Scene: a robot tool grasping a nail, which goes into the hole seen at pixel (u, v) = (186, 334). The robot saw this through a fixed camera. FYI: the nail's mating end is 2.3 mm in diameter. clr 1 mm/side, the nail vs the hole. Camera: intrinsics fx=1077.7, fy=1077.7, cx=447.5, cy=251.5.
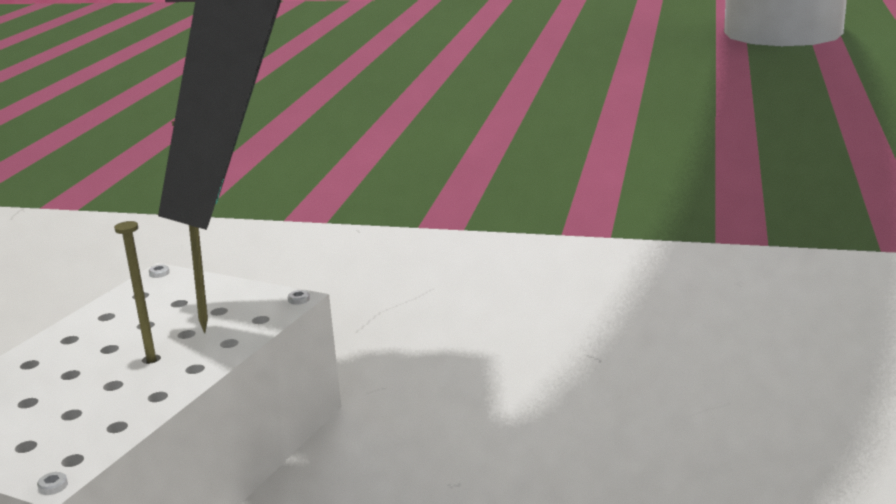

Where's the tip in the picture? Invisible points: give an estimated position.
(204, 333)

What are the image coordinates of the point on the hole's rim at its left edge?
(177, 336)

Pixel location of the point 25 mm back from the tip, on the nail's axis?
(194, 230)

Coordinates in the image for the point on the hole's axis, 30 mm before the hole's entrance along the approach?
(166, 218)

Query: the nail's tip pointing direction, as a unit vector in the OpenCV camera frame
[0.05, 0.98, 0.20]

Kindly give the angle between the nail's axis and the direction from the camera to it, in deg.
75.3°

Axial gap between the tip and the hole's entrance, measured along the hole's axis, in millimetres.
0.2 mm

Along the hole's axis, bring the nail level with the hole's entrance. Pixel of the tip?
(204, 333)

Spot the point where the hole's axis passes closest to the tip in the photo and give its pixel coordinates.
(186, 333)

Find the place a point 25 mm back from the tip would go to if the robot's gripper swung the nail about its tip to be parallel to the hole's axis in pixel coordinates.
(188, 237)

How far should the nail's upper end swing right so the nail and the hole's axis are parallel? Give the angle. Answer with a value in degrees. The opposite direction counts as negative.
-3.4

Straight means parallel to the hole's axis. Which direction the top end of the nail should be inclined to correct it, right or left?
It should be inclined to the left.

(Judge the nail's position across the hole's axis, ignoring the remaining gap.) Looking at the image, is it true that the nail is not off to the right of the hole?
No

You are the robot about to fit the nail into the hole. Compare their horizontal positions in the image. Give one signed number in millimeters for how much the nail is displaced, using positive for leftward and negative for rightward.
-4.2 mm

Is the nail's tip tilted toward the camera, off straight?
Yes.

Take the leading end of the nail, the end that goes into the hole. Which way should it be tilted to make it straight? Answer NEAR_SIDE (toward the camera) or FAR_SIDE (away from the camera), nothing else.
FAR_SIDE

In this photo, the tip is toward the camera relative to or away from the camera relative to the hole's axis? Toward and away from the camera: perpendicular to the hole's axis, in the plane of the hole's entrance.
toward

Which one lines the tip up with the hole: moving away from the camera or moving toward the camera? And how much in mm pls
away, 1.5 mm

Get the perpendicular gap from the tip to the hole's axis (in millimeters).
4.4 mm
